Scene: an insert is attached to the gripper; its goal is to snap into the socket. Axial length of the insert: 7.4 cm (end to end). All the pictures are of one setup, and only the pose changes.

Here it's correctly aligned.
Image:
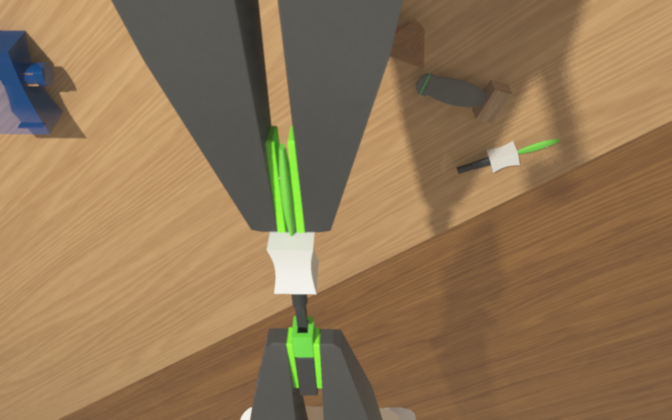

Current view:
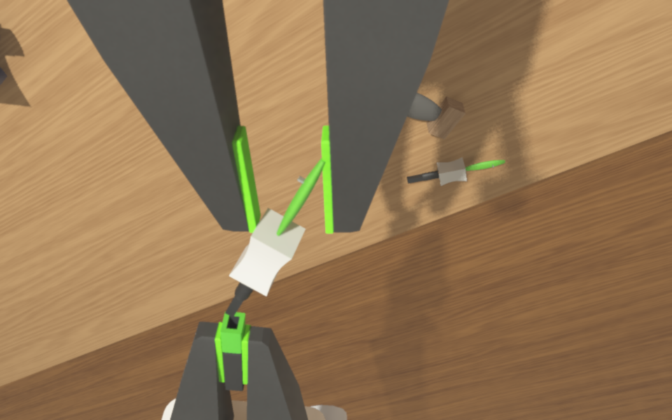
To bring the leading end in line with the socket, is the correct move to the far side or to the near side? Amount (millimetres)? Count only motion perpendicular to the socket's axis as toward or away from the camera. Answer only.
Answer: 0.1 mm to the near side
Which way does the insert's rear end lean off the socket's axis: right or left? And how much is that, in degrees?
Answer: 19° right
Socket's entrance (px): (233, 322)
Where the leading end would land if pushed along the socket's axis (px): (232, 322)

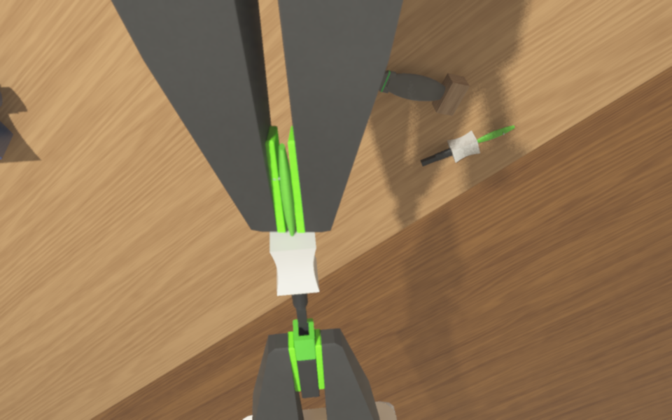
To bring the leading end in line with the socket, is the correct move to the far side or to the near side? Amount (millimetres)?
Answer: 0.3 mm to the near side
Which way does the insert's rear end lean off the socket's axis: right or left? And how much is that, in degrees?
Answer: 0°
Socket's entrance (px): (303, 329)
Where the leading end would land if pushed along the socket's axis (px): (303, 328)

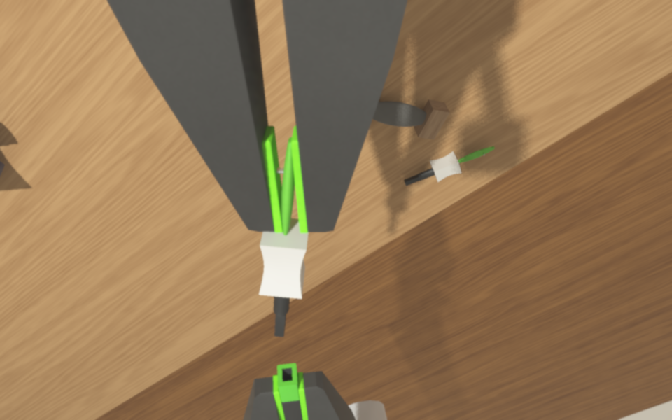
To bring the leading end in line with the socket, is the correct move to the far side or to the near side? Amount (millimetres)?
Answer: 1.3 mm to the near side
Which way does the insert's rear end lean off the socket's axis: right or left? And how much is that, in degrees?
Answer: 9° right
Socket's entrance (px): (287, 374)
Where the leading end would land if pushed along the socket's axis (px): (287, 371)

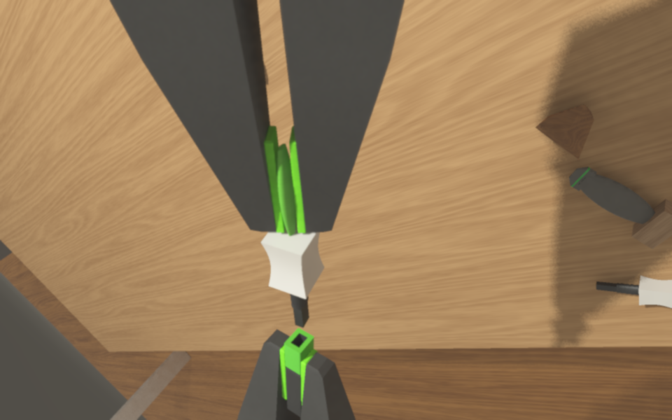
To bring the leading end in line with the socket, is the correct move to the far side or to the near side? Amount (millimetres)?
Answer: 0.6 mm to the near side
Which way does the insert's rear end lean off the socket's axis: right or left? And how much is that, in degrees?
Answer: 3° left
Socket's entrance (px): (299, 340)
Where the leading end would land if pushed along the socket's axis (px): (302, 338)

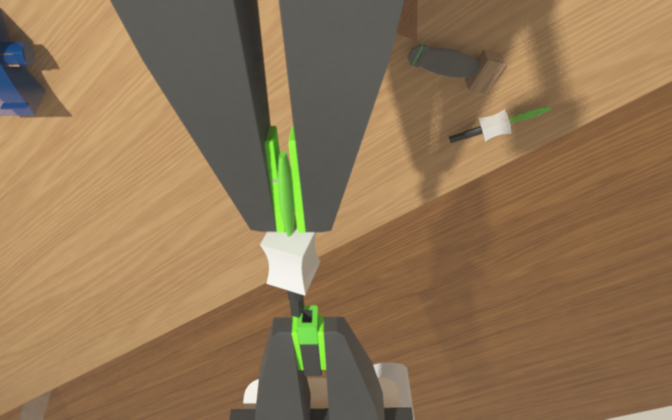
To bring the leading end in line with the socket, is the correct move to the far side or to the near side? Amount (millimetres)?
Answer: 0.3 mm to the far side
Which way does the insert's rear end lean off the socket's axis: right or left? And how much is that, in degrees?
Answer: 2° right
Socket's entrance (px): (307, 316)
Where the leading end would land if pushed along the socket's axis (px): (298, 318)

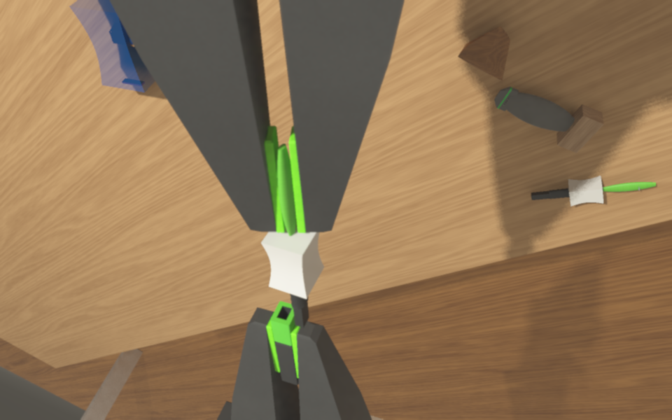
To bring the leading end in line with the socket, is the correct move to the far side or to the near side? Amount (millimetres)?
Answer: 4.9 mm to the far side
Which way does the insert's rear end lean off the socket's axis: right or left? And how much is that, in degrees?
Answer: 0°
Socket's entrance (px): (284, 312)
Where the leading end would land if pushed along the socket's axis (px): (302, 321)

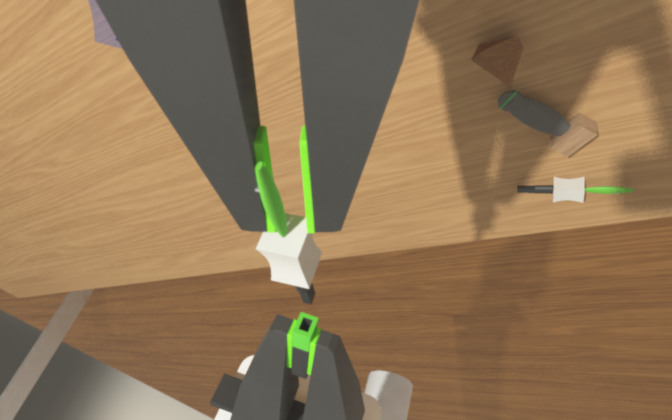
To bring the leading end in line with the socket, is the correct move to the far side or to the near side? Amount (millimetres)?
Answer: 3.1 mm to the near side
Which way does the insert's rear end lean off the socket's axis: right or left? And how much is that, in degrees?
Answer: 11° left
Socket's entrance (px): (305, 324)
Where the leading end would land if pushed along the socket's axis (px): (308, 317)
